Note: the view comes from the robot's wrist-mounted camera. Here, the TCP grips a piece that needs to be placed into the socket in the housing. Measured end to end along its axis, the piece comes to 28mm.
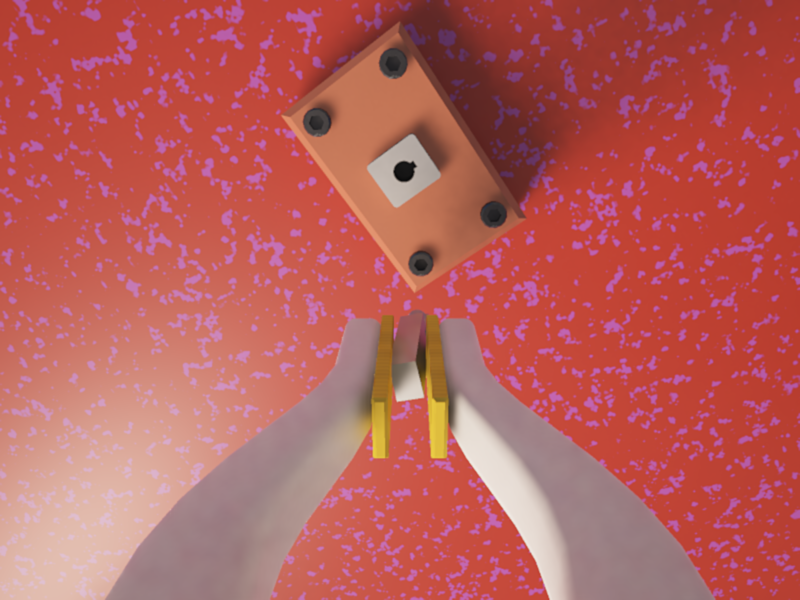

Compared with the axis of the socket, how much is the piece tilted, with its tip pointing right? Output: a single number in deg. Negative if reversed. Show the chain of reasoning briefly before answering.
Tip at (417, 316)
20 mm back along its center line: (409, 359)
If it were straight, that would be at (418, 360)
The difference has a component of 9.1 px left
At about 5.61 px/mm, that's 9.1 / 5.61 = 1.6 mm
Its rear end leans asin(1.6 / 20) = 5° that way, so its tip points right
Answer: 5
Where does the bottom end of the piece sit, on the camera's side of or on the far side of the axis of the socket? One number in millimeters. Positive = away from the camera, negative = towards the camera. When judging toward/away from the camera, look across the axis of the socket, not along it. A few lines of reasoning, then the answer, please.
Tip at (417, 316), socket at (403, 171)
Gap along the axis ≈ 5.6 mm
Pushed straight in, it lands at (417, 306)
Its miss has a component of 135.0 px away from the camera
Scale that way ≈ 4.56 px/mm
Offset = 135.0 / 4.56 = 29.6 mm
Answer: 29.6
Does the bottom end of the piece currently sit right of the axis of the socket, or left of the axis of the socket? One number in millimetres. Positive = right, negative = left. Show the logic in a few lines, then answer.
Tip at (417, 316), socket at (403, 171)
Gap along the axis ≈ 5.6 mm
Pushed straight in, it lands at (417, 306)
Its miss has a component of 12.4 px right
Scale that way ≈ 4.71 px/mm
Offset = 12.4 / 4.71 = 2.6 mm
Answer: 2.6
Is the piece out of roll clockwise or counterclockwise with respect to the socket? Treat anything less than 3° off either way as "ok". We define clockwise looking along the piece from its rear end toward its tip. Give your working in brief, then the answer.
Across its tip, its midline runs from (409, 318) to (426, 315)
Matched to the socket, that would run from (410, 321) to (424, 312)
So it's rolled about 23° clockwise
Answer: Clockwise
